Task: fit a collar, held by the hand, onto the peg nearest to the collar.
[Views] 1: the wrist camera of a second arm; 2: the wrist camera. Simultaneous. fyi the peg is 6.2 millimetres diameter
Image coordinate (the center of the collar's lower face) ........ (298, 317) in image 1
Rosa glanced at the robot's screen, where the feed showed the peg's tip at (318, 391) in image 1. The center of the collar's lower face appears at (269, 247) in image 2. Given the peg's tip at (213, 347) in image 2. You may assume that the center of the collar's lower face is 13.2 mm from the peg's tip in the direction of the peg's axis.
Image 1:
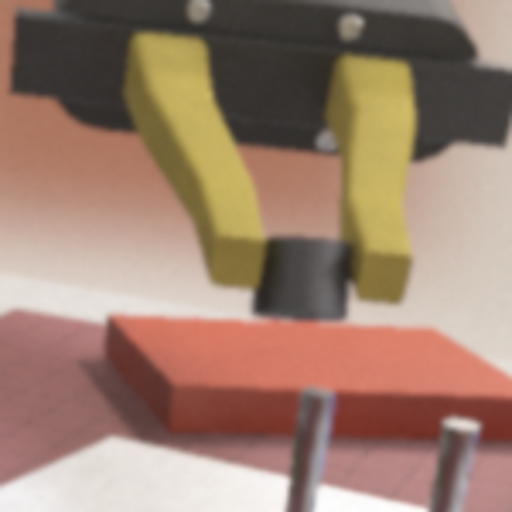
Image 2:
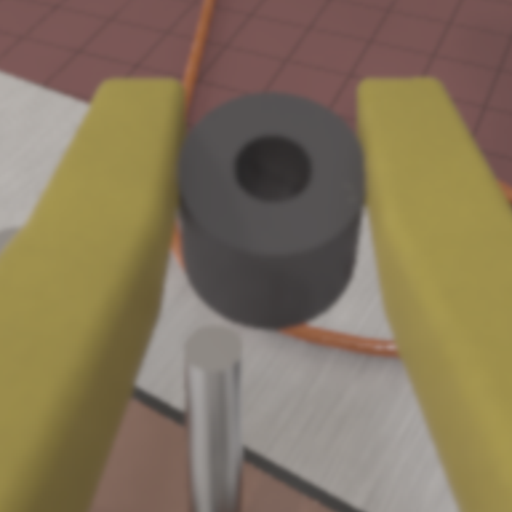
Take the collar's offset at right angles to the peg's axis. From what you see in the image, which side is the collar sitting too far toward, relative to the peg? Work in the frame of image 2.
The right

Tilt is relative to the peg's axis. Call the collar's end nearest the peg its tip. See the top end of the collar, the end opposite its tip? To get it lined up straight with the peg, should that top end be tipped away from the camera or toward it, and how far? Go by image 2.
Away from the camera, 17 degrees.

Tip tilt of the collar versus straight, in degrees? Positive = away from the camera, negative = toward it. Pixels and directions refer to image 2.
+17°

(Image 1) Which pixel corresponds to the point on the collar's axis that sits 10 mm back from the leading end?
(303, 261)

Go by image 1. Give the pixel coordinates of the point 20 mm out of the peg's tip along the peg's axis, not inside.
(335, 282)

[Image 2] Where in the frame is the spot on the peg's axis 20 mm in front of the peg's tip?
(211, 192)

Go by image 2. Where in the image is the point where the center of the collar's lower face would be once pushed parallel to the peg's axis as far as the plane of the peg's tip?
(267, 348)

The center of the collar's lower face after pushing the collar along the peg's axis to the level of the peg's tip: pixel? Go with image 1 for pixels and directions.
(288, 389)

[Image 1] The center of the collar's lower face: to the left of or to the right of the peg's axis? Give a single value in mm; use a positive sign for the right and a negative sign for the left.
-6

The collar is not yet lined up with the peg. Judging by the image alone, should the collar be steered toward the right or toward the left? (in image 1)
Toward the right

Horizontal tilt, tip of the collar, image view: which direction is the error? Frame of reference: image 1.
Right

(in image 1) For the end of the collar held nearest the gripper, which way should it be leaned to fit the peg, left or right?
right
